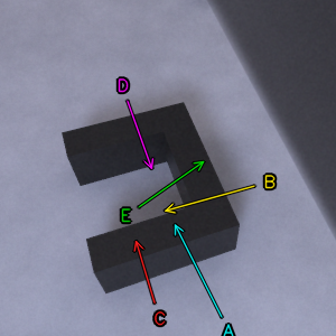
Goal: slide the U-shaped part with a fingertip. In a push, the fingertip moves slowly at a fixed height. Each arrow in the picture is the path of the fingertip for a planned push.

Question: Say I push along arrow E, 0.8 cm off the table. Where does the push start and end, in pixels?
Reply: From (138, 207) to (203, 161)

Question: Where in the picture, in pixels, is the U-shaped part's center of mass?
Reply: (160, 186)

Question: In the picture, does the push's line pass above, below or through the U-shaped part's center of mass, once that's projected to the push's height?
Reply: Through it

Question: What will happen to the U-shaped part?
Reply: It slides along with almost no turn.
